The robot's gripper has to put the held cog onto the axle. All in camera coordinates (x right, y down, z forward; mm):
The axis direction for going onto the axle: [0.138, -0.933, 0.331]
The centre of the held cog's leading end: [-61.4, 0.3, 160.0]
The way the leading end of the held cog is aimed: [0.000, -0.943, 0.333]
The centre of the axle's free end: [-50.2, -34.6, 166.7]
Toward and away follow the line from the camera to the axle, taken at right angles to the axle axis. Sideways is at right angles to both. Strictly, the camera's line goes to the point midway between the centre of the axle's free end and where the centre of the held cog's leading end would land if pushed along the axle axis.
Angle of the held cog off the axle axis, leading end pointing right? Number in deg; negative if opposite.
-7.3

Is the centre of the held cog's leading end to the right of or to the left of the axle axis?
left

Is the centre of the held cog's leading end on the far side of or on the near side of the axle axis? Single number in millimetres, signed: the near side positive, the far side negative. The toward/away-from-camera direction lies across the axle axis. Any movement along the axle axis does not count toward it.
-7.4
